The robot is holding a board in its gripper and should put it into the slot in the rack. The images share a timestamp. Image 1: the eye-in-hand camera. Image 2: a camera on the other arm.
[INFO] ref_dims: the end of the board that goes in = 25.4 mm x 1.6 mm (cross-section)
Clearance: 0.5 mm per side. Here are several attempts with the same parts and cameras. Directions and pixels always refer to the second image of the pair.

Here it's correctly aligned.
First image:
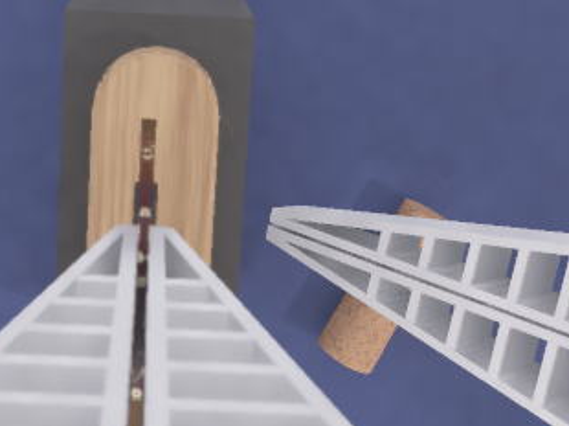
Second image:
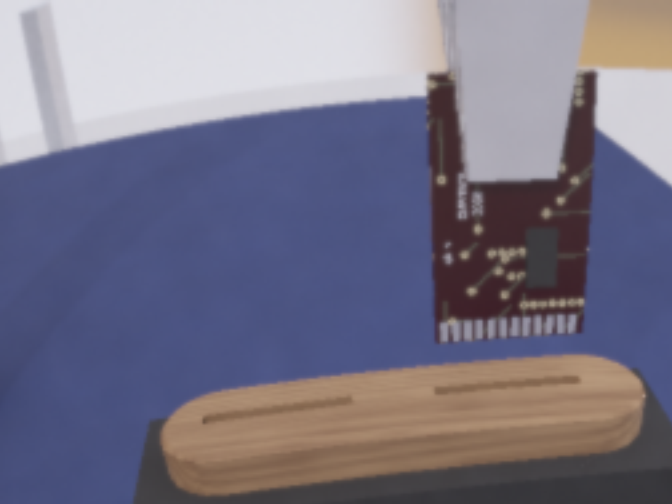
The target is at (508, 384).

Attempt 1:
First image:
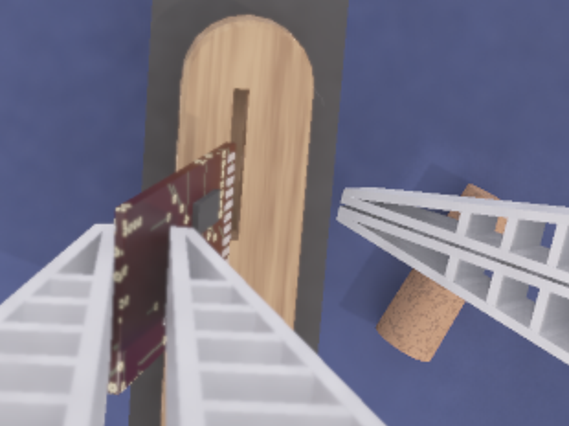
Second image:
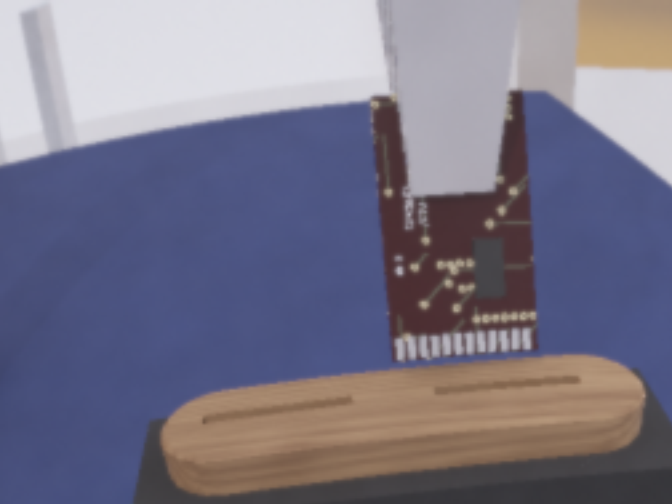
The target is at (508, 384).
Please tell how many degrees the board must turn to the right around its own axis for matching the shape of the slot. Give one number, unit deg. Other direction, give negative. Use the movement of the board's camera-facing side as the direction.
-1
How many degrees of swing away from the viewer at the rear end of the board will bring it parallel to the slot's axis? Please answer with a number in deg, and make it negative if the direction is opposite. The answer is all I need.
-21
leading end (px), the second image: (465, 355)
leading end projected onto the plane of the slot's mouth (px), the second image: (466, 384)

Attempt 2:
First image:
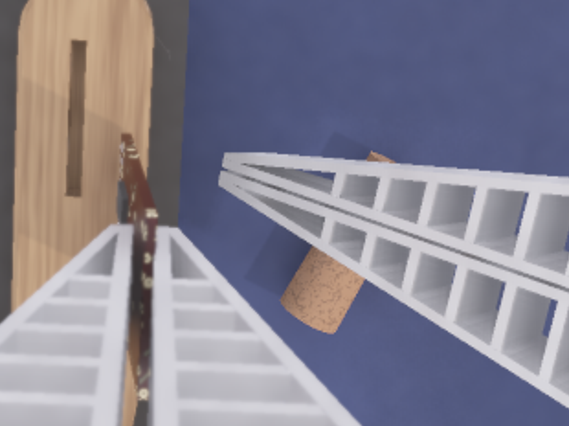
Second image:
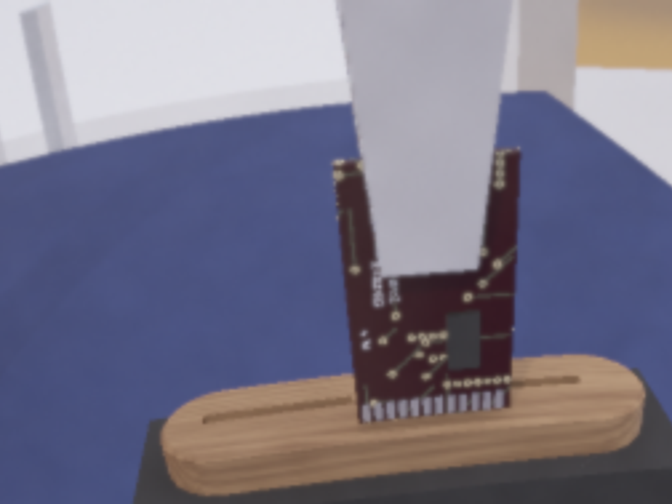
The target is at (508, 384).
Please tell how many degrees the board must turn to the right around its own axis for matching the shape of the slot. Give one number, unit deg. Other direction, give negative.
0
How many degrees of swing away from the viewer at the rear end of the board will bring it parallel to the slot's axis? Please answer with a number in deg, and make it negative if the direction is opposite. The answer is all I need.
6
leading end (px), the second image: (434, 413)
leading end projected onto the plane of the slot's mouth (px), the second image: (434, 417)

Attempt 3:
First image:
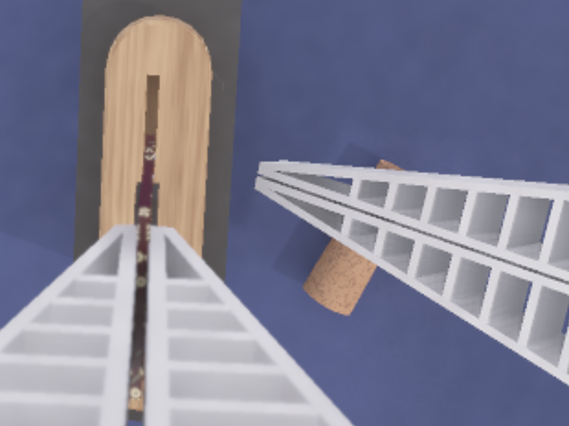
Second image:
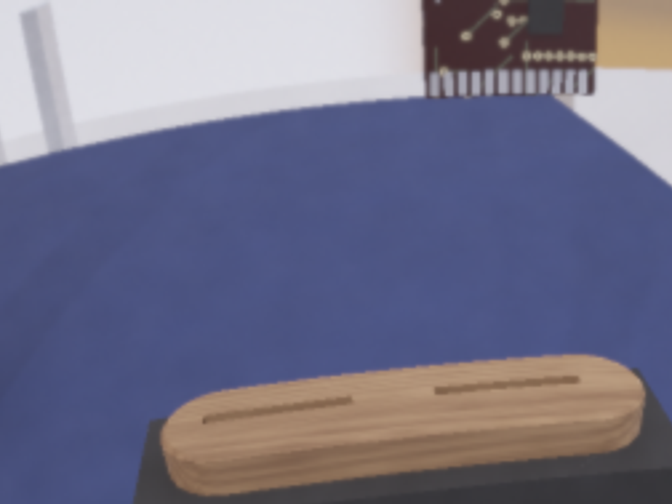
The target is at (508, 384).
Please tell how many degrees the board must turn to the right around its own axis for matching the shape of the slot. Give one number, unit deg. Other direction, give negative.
0
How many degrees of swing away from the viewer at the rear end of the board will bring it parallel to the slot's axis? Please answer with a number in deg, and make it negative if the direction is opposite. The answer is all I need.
0
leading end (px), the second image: (510, 94)
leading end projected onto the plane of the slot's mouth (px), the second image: (506, 384)

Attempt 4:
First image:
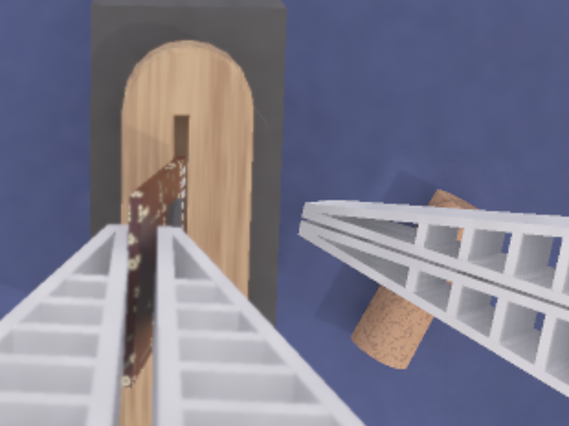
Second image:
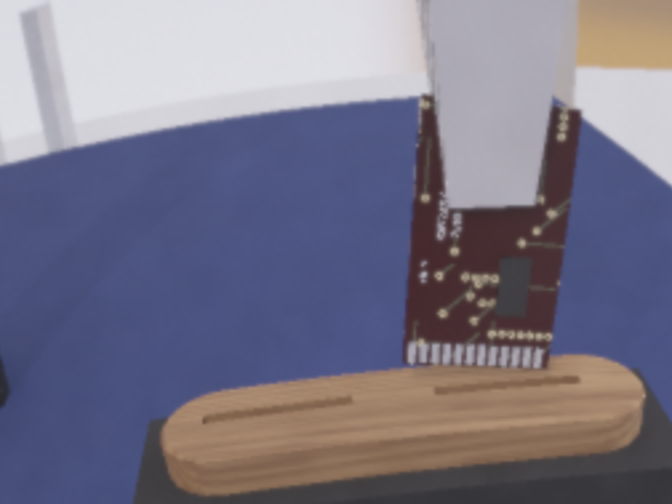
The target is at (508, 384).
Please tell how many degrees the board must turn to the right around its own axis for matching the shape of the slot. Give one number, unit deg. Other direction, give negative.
2
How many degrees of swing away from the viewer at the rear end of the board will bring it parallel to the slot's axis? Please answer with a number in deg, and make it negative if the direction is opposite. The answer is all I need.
-10
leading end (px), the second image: (475, 365)
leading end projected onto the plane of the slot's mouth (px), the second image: (475, 386)

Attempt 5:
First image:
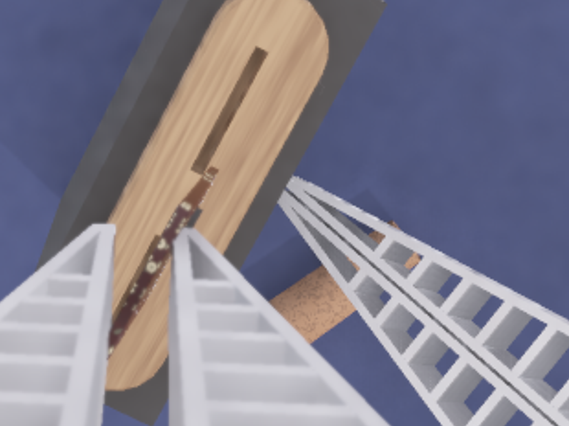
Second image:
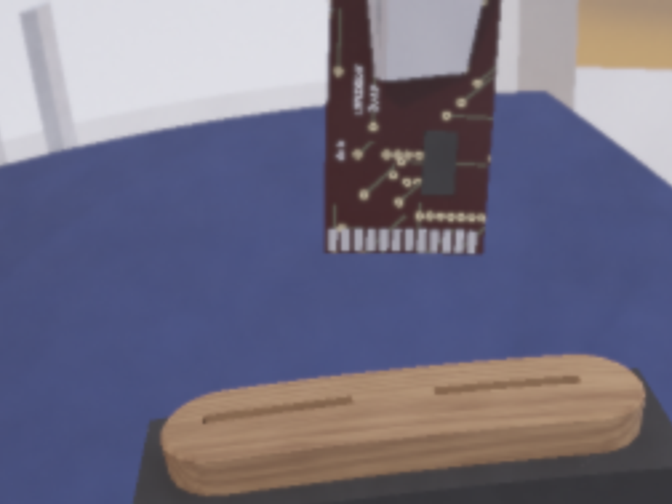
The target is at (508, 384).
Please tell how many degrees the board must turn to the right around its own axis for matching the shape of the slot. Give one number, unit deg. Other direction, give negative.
1
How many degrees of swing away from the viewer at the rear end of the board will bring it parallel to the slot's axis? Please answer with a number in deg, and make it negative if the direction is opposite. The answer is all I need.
-10
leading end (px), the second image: (403, 252)
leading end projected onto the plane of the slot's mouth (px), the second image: (411, 389)
